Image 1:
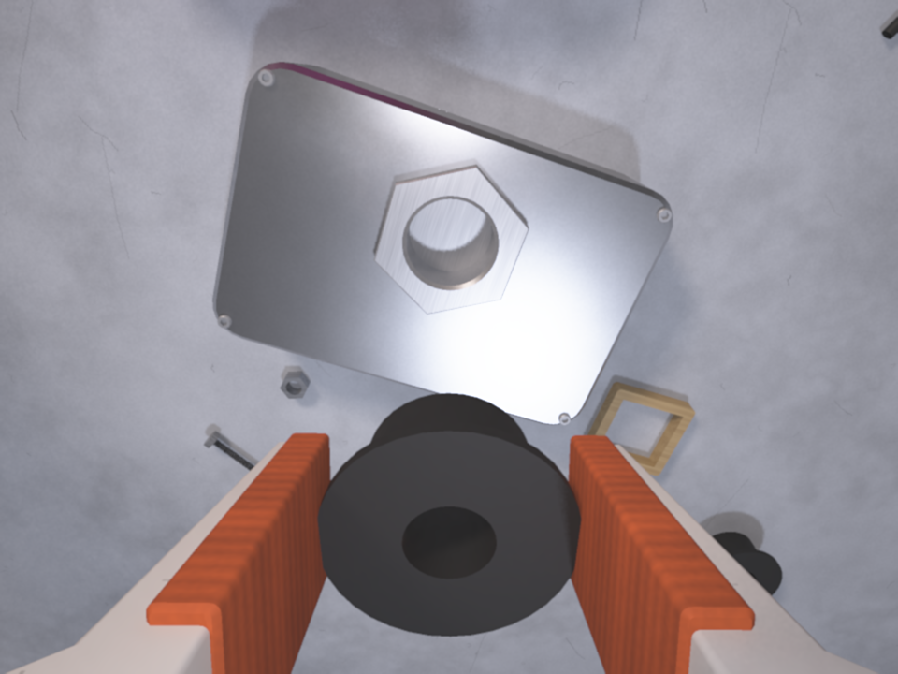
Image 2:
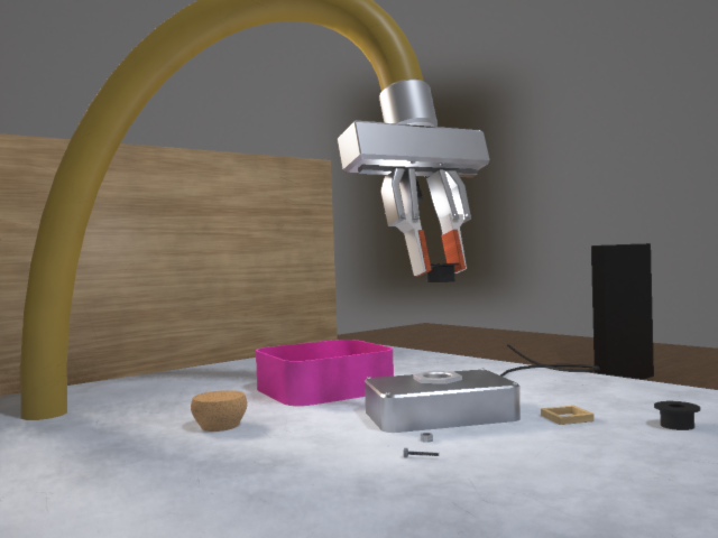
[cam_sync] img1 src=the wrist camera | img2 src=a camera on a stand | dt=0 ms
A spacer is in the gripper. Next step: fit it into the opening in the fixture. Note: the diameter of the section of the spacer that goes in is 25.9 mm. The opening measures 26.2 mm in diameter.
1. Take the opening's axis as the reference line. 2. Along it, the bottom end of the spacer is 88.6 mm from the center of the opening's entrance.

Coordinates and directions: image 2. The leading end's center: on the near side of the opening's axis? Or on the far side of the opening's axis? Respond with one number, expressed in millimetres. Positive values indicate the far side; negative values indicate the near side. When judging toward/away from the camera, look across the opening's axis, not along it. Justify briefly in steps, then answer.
Image 2: leading end at (441, 281), opening at (437, 375)
Image 1: leading end at (449, 463), opening at (450, 244)
Let g be the gap along the axis, d the offset away from image 2's camera, and s the offset to the right in image 2
s ≈ 6.5 mm
In image 2 it looks 85.2 mm out along the axis: 0.98 g + 0.19 d = 85.2
In image 1 it looks 34.3 mm out along the axis: 0.27 g - 0.77 d + 0.58 s = 34.3
Solving: g = 88.6 mm, d = -8.6 mm
Answer: -8.6
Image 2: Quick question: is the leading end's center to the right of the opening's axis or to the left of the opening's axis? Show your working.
Leading end at (441, 281), opening at (437, 375)
Gap along the axis ≈ 88.6 mm
Pushed straight in, it lands at (444, 376)
Its miss has a component of 6.9 px right
Scale that way ≈ 1.07 px/mm
Offset = 6.9 / 1.07 = 6.4 mm
Answer: right
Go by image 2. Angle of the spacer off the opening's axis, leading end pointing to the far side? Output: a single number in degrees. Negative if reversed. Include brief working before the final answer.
If it were straight, the spacer would be seen about 87° from end-on
It's seen about 88° from end-on
Its rear end leans 88 - 87 = 1° to the far side, so its leading end points to the near side
Answer: -1
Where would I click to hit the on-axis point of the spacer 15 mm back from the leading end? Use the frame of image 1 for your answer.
(449, 532)
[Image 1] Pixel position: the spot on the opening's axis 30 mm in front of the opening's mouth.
(450, 277)
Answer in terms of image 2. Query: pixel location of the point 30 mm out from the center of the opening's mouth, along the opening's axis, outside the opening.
(436, 343)
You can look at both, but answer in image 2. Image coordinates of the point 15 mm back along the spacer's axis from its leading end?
(440, 265)
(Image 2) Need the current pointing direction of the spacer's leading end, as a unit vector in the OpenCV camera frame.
[0.04, 1.00, 0.01]
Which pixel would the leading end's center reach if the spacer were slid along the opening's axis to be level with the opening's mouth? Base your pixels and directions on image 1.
(449, 280)
